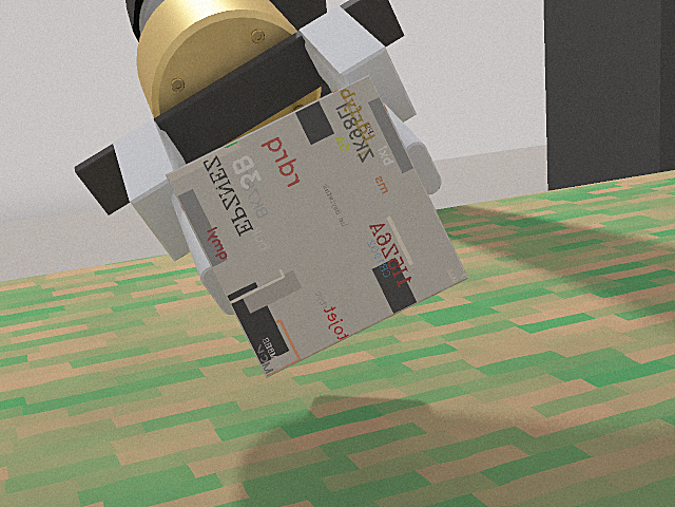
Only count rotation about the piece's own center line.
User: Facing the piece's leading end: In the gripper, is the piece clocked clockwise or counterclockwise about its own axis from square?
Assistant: clockwise
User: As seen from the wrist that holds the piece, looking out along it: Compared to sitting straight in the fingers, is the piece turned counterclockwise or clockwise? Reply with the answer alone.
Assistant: counterclockwise
